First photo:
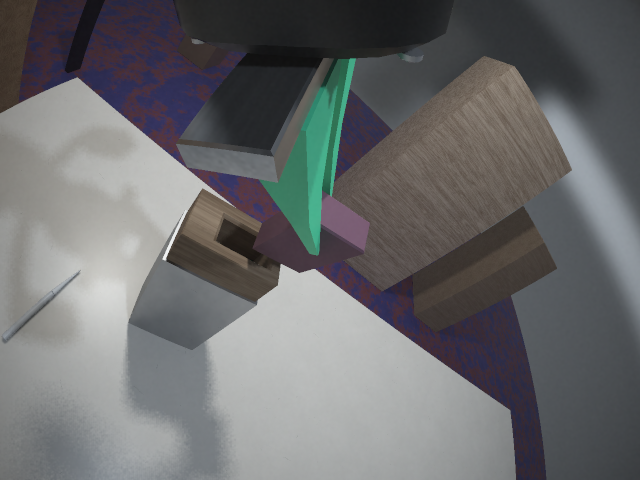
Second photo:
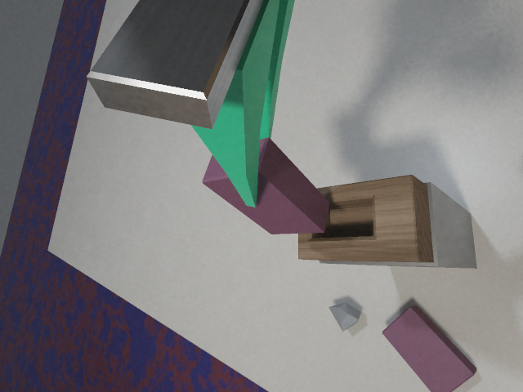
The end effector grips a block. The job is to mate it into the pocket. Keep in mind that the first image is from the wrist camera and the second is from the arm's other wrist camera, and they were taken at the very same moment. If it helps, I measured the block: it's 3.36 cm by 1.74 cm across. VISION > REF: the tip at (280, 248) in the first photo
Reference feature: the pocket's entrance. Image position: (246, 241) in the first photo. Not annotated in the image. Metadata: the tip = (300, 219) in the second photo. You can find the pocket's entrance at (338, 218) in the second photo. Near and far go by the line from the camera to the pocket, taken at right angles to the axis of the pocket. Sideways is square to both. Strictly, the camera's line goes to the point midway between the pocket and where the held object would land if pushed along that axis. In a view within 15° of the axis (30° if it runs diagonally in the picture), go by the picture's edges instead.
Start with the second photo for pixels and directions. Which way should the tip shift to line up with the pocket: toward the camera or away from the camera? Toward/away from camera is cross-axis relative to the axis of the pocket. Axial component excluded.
toward
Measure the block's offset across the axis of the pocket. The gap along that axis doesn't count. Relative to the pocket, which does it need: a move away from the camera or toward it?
toward
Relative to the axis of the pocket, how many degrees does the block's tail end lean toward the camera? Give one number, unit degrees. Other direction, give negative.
-4
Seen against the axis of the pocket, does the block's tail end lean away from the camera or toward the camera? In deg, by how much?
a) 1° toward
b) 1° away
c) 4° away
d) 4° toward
c
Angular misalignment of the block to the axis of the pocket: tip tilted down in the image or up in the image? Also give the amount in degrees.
down, 19°
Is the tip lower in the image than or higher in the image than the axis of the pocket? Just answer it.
lower
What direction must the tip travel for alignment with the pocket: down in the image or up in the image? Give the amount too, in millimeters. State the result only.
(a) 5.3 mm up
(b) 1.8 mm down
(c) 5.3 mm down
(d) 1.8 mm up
a
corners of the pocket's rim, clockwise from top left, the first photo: (225, 216), (273, 243), (268, 267), (217, 239)
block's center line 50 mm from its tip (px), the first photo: (331, 225)
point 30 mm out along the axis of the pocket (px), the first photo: (275, 213)
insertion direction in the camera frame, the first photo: [-0.65, 0.51, 0.57]
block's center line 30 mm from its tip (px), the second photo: (269, 192)
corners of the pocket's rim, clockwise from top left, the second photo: (309, 203), (370, 197), (372, 235), (310, 237)
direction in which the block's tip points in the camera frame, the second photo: [0.59, 0.50, 0.63]
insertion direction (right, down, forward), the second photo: [0.65, 0.18, 0.74]
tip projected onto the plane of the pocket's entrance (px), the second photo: (308, 221)
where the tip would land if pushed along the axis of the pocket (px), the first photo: (272, 255)
